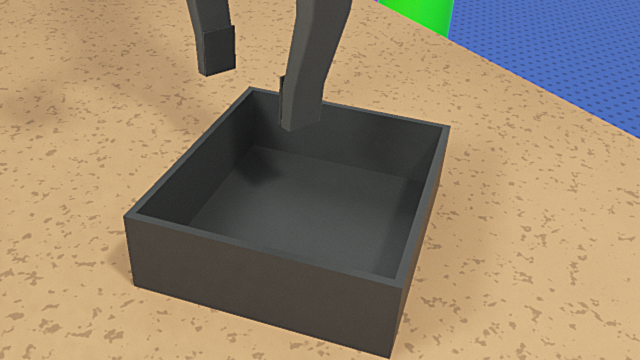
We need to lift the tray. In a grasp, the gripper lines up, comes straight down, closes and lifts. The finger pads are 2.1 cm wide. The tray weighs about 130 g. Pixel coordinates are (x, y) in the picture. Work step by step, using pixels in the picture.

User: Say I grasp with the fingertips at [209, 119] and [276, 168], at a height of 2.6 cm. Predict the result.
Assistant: Way in: clear.
The fingers overlap it by 1.7 cm from their tips.
Width at the pads: 1.5 cm
Once gripped, the pads press on it head-on.
Weight: about 130 g
Center of mass: [306, 208], 7.3 cm horizontally from the middle of where it's gripped
The pads can hold that.
Answer: It's held firmly, and lifts cleanly.
